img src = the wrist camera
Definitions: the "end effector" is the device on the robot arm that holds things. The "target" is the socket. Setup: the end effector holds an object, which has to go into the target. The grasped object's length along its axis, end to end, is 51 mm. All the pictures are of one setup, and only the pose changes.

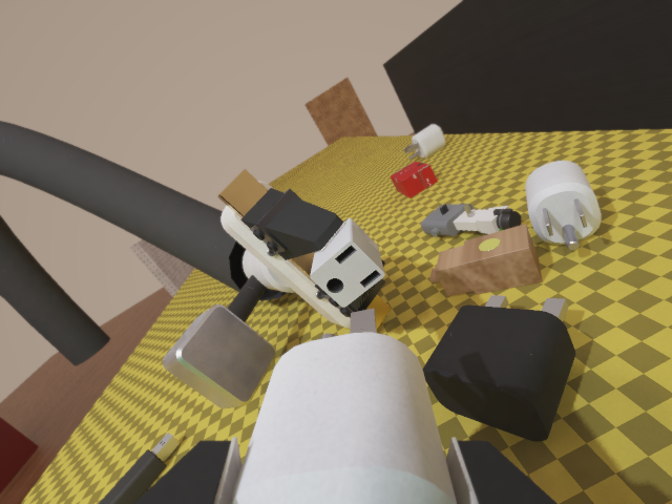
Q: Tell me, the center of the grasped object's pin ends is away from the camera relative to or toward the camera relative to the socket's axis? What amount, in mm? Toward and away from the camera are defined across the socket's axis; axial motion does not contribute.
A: away, 2.2 mm
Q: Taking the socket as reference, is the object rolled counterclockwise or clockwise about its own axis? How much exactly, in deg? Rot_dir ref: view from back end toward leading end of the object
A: clockwise, 28 deg
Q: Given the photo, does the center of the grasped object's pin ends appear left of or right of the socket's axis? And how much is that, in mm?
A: right, 0.5 mm
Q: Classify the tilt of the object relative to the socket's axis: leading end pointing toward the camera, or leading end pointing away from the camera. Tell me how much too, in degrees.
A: away, 2 deg
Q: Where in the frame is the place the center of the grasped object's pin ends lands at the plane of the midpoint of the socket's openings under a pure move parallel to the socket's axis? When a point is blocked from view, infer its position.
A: [348, 281]

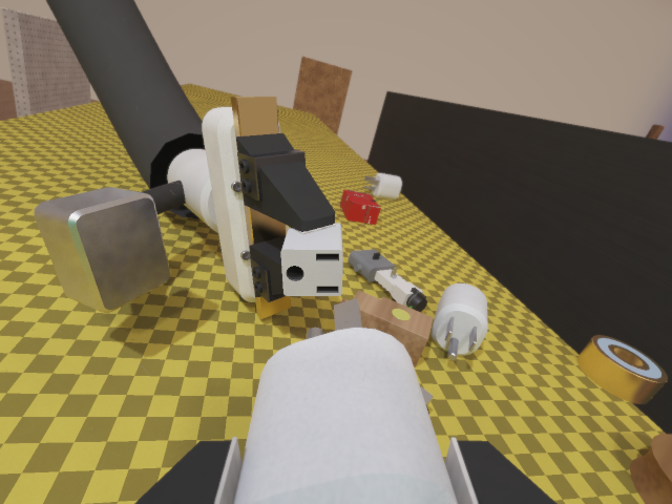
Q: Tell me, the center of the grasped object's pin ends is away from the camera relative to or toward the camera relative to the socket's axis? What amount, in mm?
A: away, 0.6 mm
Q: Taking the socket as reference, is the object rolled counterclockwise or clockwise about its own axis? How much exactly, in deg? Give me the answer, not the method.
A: counterclockwise, 20 deg
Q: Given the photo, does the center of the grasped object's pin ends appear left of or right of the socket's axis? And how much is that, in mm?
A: right, 7.8 mm
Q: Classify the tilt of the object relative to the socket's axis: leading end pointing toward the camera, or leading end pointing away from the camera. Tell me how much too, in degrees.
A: away, 1 deg
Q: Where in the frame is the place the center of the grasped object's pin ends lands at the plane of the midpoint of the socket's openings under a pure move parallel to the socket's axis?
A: [335, 276]

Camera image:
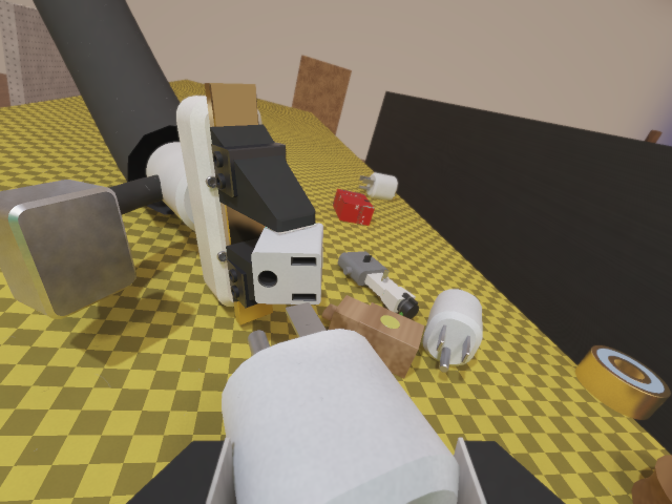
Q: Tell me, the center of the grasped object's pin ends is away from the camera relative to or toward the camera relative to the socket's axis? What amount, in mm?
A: away, 4.1 mm
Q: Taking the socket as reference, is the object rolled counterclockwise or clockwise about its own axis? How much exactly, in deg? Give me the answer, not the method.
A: counterclockwise, 1 deg
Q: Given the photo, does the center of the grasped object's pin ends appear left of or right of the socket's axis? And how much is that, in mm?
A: right, 0.9 mm
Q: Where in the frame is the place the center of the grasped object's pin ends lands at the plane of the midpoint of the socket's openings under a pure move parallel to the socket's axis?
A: [287, 291]

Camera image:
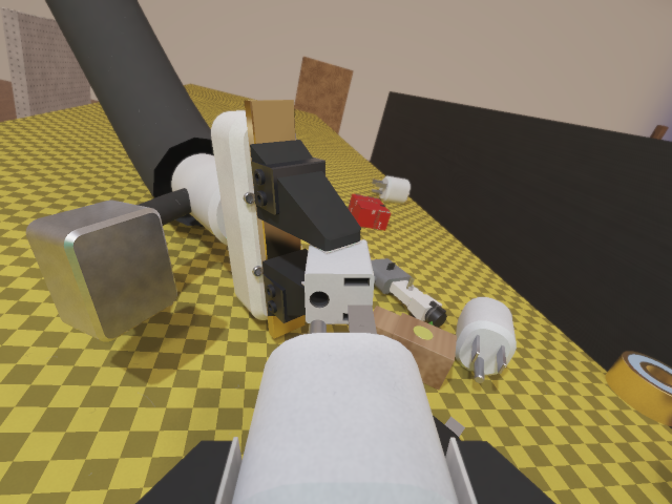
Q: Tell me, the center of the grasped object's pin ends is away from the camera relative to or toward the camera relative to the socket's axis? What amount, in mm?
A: 0.0 mm
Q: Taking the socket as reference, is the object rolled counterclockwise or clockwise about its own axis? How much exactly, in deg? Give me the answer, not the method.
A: 0 deg
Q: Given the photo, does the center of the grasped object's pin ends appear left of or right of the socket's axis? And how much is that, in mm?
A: 0.0 mm
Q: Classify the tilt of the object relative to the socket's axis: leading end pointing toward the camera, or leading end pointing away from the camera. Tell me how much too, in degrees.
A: 0 deg
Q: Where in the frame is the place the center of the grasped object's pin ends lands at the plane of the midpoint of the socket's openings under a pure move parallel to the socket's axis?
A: [338, 299]

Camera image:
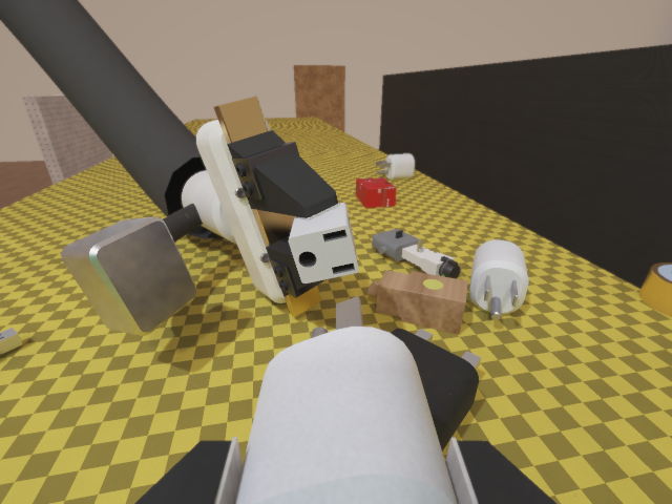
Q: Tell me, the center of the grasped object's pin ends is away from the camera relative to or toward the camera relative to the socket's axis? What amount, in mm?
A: away, 6.6 mm
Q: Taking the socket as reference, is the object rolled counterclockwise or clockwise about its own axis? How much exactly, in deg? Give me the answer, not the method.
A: counterclockwise, 10 deg
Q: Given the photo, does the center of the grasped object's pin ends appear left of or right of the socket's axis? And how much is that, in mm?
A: right, 4.5 mm
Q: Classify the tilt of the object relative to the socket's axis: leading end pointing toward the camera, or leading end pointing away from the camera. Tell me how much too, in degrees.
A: 0 deg
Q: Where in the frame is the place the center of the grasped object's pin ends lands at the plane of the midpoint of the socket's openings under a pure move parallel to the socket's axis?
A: [337, 272]

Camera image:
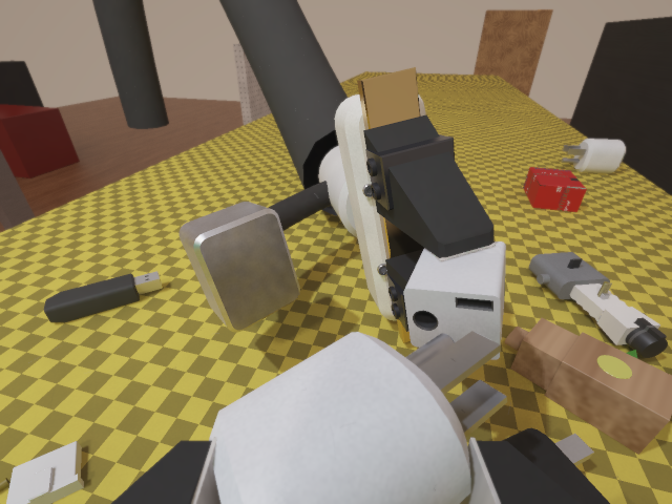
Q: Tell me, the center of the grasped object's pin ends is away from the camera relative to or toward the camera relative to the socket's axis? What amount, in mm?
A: away, 0.4 mm
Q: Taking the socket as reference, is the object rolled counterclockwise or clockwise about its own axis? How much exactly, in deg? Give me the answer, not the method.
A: counterclockwise, 7 deg
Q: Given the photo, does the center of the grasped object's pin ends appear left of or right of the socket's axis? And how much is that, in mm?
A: right, 5.1 mm
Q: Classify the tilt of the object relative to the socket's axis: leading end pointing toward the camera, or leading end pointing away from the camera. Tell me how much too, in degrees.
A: toward, 8 deg
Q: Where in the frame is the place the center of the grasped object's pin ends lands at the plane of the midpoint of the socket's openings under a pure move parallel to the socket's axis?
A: [473, 331]

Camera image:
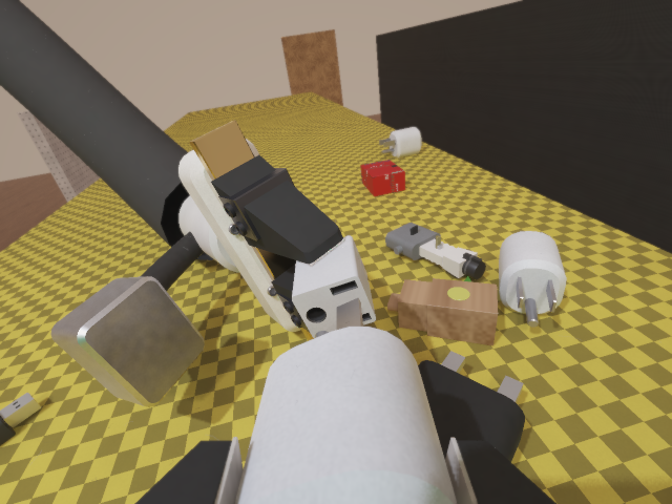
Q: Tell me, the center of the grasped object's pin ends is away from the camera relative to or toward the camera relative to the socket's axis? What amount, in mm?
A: toward, 0.6 mm
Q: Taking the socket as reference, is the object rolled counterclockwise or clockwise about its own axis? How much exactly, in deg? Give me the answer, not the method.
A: counterclockwise, 7 deg
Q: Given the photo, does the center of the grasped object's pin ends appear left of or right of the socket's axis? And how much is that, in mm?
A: right, 1.8 mm
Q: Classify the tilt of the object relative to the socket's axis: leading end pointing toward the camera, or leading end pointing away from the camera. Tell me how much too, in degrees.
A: away, 6 deg
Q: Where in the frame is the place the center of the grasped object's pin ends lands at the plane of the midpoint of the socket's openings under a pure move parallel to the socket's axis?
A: [340, 307]
